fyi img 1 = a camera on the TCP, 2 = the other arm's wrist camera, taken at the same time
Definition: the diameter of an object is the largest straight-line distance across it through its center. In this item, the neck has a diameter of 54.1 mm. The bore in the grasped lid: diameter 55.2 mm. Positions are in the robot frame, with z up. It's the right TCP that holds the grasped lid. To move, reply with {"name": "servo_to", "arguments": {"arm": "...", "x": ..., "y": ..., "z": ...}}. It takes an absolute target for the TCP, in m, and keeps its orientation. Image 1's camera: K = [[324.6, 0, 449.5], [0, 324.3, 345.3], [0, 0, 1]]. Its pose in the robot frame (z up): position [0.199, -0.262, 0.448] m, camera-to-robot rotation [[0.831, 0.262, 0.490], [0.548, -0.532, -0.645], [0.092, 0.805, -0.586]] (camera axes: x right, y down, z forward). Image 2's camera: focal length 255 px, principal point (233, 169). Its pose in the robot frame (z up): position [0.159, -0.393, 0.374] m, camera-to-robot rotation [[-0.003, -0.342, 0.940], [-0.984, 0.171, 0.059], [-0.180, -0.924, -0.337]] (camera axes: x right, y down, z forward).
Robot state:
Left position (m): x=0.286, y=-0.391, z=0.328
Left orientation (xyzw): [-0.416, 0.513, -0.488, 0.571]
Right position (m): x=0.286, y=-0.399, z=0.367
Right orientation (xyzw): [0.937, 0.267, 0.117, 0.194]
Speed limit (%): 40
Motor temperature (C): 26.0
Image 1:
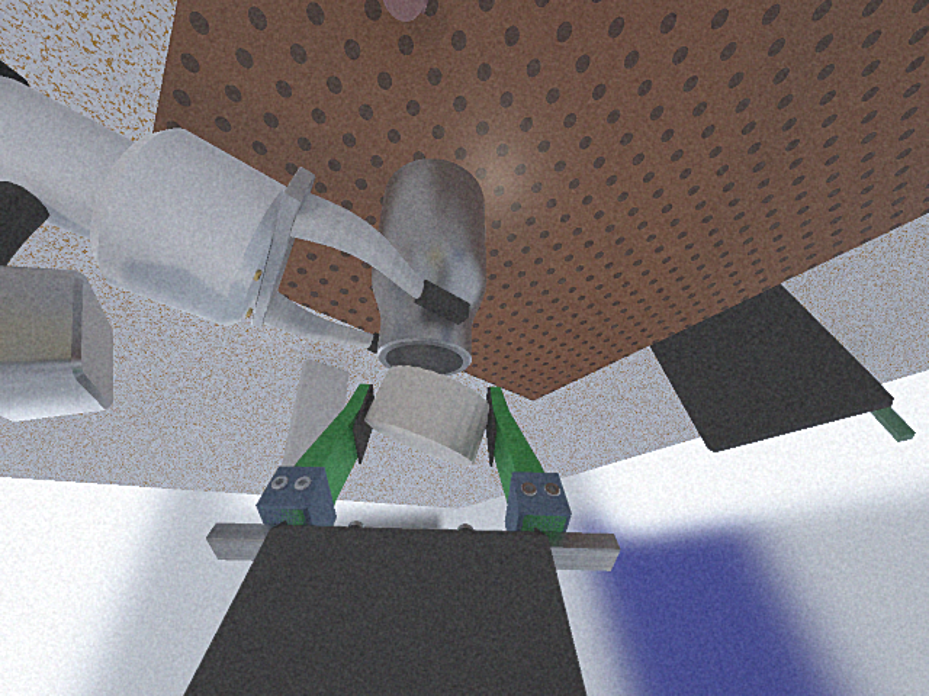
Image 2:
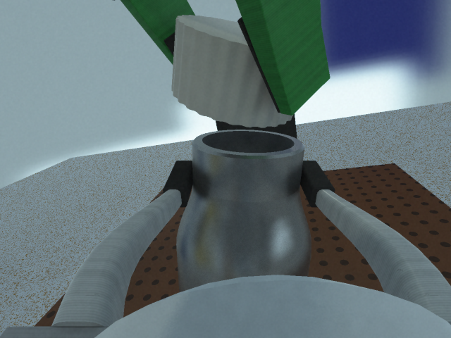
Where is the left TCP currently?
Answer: x=0.286, y=-0.391, z=0.328

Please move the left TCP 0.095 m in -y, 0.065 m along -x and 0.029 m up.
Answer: {"name": "servo_to", "arguments": {"arm": "left", "x": 0.221, "y": -0.486, "z": 0.357}}
